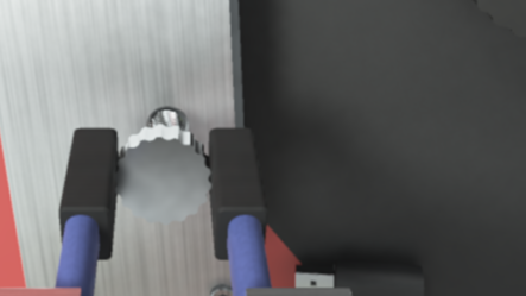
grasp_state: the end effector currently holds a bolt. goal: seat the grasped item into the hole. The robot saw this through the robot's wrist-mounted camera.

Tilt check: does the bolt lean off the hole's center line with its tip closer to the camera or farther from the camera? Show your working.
Tip at (167, 125)
20 mm back along its center line: (163, 164)
If it were straight, that would be at (167, 167)
The difference has a component of 3.3 px closer to the camera
At about 4.3 px/mm, that's 3.3 / 4.3 = 0.8 mm
Its back end leans asin(0.8 / 20) = 2° that way, so its tip points farther from the camera
Answer: farther
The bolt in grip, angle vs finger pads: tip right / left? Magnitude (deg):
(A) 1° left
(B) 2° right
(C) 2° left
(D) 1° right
B
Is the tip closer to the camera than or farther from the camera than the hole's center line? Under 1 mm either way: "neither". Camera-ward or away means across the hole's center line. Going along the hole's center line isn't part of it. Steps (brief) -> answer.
Tip at (167, 125), hole at (167, 125)
Gap along the axis ≈ 5.7 mm
Pushed straight in, it lands at (166, 115)
Its miss has a component of 10.3 px closer to the camera
Scale that way ≈ 3.75 px/mm
Offset = 10.3 / 3.75 = 2.7 mm
Answer: closer
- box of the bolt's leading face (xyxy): [150, 110, 183, 140]
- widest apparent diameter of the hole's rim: 36 px
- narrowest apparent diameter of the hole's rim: 33 px
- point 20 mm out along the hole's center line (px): (168, 165)
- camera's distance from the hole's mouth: 16.8 cm
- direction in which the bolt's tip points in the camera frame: [0.04, -0.29, 0.96]
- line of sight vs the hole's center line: 26°
